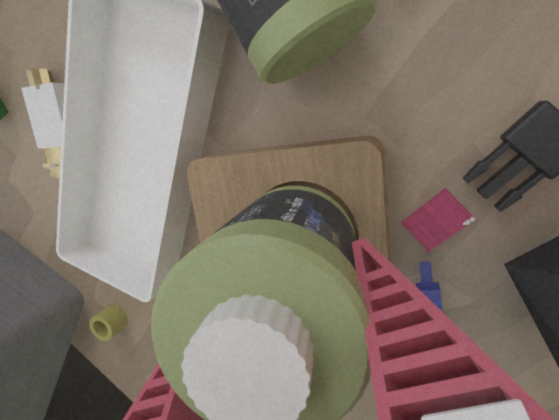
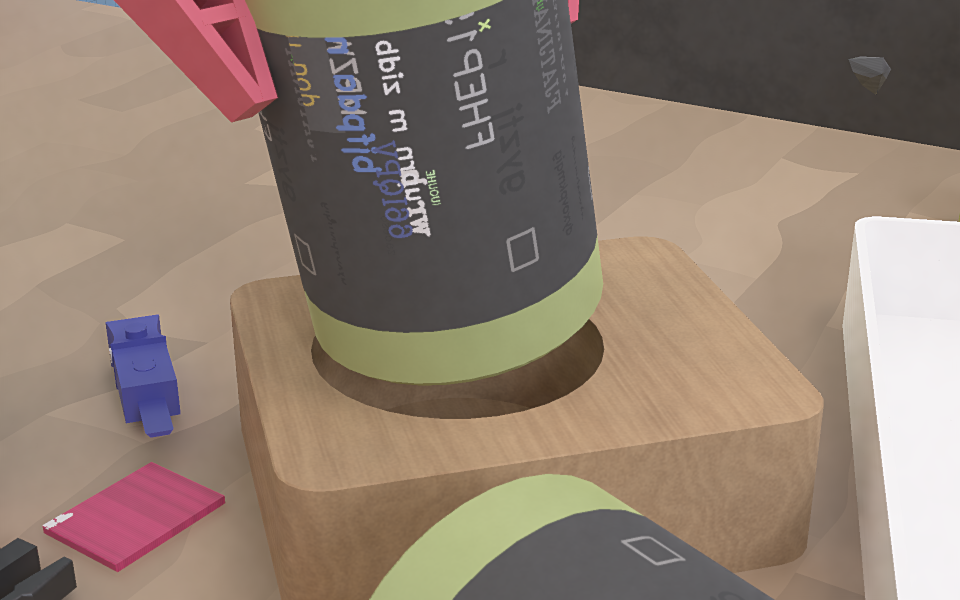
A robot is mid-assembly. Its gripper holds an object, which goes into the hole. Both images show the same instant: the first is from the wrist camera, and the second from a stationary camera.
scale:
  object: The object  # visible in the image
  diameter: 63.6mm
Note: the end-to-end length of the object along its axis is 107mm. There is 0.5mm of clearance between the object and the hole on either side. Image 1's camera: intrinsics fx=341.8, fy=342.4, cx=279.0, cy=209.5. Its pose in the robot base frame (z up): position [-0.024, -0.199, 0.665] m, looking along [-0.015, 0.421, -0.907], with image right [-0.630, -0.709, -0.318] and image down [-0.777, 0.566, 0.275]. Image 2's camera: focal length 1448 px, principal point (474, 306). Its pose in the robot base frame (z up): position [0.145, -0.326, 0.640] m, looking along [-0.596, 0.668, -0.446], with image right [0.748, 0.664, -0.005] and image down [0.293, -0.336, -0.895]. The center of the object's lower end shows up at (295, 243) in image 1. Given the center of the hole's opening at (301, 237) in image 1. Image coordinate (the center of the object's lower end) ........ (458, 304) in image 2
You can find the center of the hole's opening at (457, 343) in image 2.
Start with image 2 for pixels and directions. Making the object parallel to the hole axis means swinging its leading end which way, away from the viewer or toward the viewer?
toward
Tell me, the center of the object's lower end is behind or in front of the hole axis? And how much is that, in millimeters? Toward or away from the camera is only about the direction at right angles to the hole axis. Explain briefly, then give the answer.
Image 2: leading end at (458, 304), hole at (457, 343)
Image 1: leading end at (295, 243), hole at (301, 237)
Let g be the gap along the axis, d the offset away from image 2's camera, and s the offset to the right in image 2
s ≈ 0.3 mm
In image 2 it looks 8.6 mm out along the axis: 0.88 g + 0.47 d = 8.6
In image 1 it looks 4.5 mm out along the axis: 0.43 g + 0.8 d + 0.41 s = 4.5
Solving: g = 9.6 mm, d = 0.3 mm
=> behind, 0.3 mm
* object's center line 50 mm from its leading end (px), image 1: (281, 281)
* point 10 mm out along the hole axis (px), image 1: (296, 243)
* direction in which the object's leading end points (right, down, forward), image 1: [0.16, -0.21, 0.96]
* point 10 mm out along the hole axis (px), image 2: (457, 303)
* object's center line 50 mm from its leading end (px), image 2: (419, 95)
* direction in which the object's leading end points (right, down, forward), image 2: [0.15, 0.84, 0.53]
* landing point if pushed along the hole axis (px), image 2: (459, 343)
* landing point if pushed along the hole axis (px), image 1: (300, 237)
